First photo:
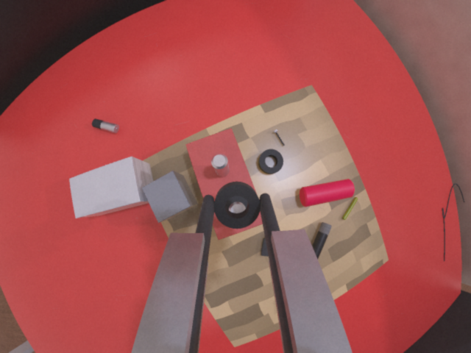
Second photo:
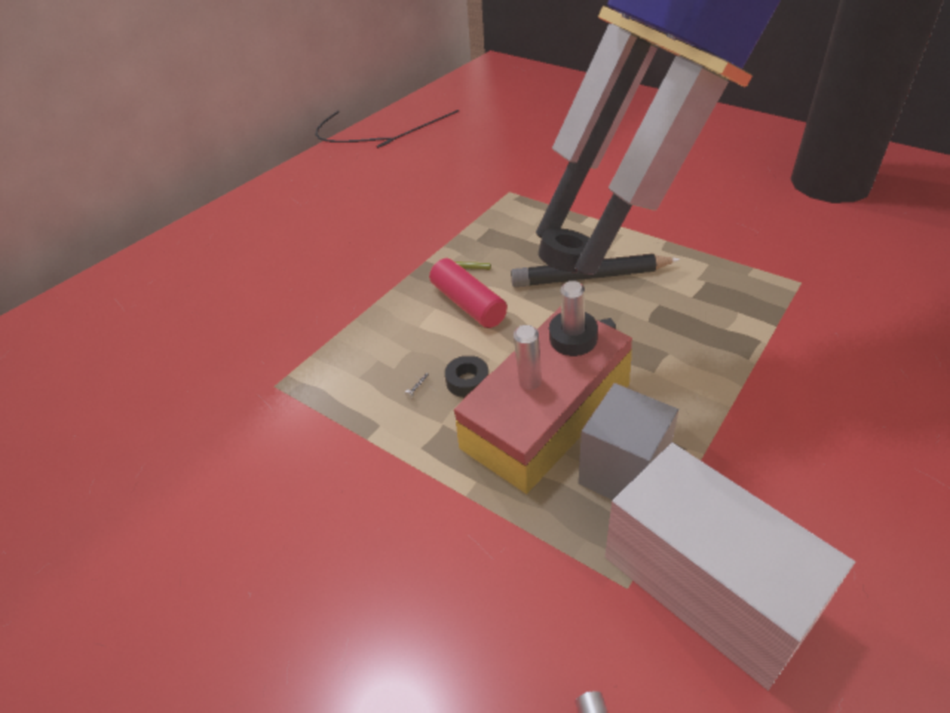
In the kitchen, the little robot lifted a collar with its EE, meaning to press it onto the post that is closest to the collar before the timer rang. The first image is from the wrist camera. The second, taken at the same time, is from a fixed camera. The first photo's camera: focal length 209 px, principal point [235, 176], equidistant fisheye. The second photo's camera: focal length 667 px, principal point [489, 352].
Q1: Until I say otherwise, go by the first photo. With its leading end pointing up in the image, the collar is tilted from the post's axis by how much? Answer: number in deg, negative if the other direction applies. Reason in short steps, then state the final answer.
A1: Leading end at [236, 202]
10 mm back along its center line: [237, 206]
If it were straight, that would be at [236, 202]
The difference has a component of 4.6 px down in the image
At about 1.4 px/mm, that's 4.6 / 1.4 = 3.3 mm
Its rear end leans asin(3.3 / 10) = 19° that way, so its leading end points up in the image
So: +19
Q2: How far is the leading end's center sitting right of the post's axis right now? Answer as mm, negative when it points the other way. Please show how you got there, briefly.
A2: Leading end at [236, 202], post at [237, 210]
Gap along the axis ≈ 26.6 mm
Pushed straight on, it lands at [236, 203]
Its miss has a component of 0.5 px left
Scale that way ≈ 1.13 px/mm
Offset = 0.5 / 1.13 = 0.4 mm
So: -0.4
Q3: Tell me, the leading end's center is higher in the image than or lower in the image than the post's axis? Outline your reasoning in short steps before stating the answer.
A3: Leading end at [236, 202], post at [237, 210]
Gap along the axis ≈ 26.6 mm
Pushed straight on, it lands at [236, 203]
Its miss has a component of 6.4 px up in the image
Scale that way ≈ 1.13 px/mm
Offset = 6.4 / 1.13 = 5.7 mm
So: Higher
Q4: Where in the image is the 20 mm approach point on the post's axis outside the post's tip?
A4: [237, 210]
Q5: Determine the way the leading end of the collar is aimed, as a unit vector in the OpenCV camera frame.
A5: [-0.03, -0.17, 0.99]
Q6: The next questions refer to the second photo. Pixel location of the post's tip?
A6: [572, 287]
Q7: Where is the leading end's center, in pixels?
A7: [564, 258]
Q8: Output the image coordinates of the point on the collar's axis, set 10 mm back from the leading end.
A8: [568, 243]
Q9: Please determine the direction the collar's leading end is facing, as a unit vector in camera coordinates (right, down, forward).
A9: [-0.17, 0.80, 0.58]
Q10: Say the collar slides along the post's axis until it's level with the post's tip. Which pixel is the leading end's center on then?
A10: [565, 291]
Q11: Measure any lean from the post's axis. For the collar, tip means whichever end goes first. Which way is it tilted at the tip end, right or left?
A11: left
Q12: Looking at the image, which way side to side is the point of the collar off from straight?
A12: Left
